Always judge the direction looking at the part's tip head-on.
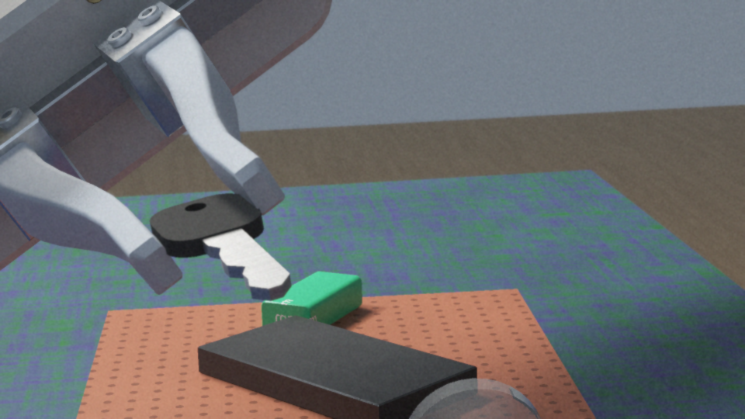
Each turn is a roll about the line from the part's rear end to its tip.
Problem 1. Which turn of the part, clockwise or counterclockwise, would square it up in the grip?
counterclockwise
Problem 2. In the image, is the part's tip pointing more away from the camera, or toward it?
toward
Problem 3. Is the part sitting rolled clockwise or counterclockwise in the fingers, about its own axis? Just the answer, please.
clockwise
